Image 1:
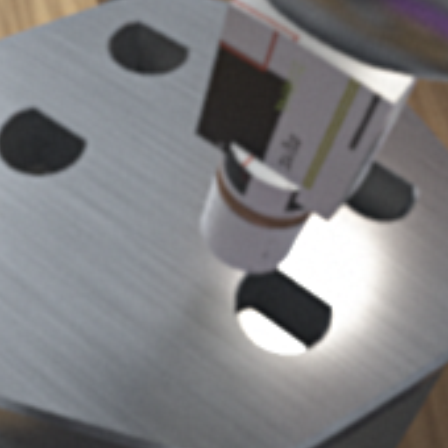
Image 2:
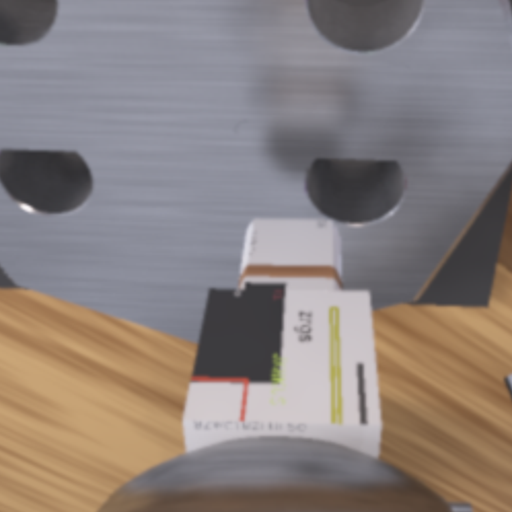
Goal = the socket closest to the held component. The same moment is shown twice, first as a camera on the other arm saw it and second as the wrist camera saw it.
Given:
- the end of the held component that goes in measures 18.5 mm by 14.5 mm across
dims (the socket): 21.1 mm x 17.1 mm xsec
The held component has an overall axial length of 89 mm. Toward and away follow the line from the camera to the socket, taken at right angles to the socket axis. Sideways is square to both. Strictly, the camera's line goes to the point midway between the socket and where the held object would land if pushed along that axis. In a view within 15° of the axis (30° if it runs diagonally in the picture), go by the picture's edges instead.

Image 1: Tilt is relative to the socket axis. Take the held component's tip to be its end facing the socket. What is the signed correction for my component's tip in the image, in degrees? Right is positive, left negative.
3°

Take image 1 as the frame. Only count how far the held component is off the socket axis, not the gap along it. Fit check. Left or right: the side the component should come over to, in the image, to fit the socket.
Right

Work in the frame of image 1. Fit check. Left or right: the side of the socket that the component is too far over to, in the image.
Left

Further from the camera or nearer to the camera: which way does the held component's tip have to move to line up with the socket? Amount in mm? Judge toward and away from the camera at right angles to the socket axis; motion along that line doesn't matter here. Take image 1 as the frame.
1.6 mm nearer

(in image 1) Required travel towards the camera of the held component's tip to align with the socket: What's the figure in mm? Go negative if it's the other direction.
+1.6

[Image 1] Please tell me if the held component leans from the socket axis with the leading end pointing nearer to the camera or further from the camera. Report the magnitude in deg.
4° nearer

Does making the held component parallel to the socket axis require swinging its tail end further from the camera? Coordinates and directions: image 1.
No

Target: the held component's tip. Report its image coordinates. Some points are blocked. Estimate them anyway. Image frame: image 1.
[247, 233]

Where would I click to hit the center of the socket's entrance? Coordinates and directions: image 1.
[284, 304]

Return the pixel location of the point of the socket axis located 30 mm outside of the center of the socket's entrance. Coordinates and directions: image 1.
[322, 227]

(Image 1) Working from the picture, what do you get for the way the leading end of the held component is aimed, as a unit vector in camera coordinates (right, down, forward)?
[-0.08, 0.50, 0.86]

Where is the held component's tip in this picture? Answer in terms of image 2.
[293, 240]

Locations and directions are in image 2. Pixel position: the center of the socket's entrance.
[355, 186]

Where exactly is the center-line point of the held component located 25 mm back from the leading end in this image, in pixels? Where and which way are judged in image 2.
[288, 326]

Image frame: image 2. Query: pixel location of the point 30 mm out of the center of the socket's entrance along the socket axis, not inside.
[356, 282]

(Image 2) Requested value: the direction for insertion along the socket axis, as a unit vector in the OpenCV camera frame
[0.07, -0.57, 0.82]

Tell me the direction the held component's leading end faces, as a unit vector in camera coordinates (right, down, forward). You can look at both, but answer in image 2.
[0.04, -0.51, 0.86]

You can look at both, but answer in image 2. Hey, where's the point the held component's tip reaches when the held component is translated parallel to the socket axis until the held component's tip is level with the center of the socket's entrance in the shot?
[297, 190]

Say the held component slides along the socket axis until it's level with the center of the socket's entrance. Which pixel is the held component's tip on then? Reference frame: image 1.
[233, 276]

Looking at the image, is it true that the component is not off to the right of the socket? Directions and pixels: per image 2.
Yes

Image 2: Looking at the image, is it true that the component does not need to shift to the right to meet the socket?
No

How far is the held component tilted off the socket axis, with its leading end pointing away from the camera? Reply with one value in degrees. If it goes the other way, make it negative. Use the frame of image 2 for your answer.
+4

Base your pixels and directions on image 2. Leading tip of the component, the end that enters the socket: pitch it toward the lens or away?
Toward the lens
